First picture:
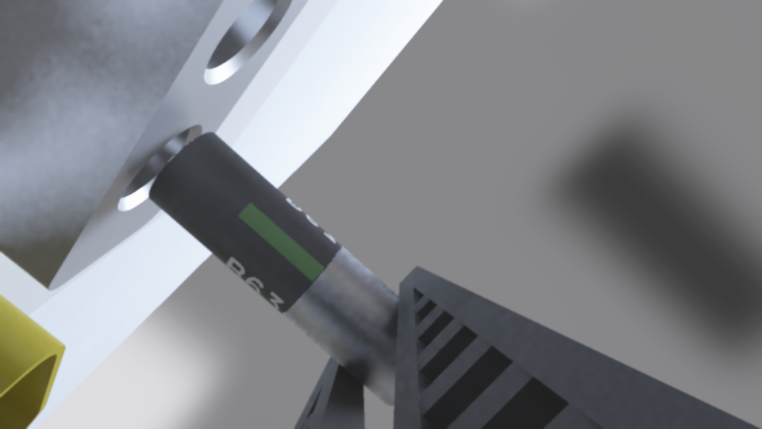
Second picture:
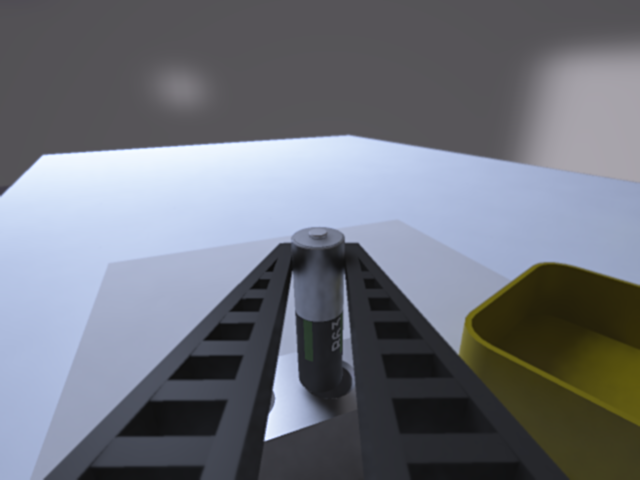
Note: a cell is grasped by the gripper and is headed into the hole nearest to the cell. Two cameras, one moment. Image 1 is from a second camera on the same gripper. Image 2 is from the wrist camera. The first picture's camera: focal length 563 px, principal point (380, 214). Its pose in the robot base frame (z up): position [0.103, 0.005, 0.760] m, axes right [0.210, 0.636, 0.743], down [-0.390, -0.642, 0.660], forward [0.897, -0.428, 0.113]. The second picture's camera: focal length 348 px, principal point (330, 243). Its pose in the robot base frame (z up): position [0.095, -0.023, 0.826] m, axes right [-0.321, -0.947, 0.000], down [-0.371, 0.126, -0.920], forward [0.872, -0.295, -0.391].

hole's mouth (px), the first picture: (162, 167)
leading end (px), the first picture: (181, 164)
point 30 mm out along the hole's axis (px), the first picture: (304, 288)
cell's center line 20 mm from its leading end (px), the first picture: (277, 248)
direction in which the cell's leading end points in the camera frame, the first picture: [-0.74, -0.67, -0.07]
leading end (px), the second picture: (320, 375)
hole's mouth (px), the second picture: (329, 376)
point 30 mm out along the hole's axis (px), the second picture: (329, 300)
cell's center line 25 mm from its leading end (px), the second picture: (319, 313)
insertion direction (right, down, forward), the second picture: [0.00, 0.92, 0.39]
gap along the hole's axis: 2 mm
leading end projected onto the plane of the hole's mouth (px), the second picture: (320, 380)
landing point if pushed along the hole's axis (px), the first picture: (169, 154)
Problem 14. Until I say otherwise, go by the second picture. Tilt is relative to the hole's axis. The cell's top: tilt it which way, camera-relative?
Away from the camera.
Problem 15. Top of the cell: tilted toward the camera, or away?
Toward
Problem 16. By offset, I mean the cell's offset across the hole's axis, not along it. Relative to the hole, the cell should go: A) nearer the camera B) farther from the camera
B
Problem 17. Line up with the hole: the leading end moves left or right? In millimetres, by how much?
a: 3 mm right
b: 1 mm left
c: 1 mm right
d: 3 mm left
a
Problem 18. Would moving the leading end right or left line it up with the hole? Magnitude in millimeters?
3 mm right
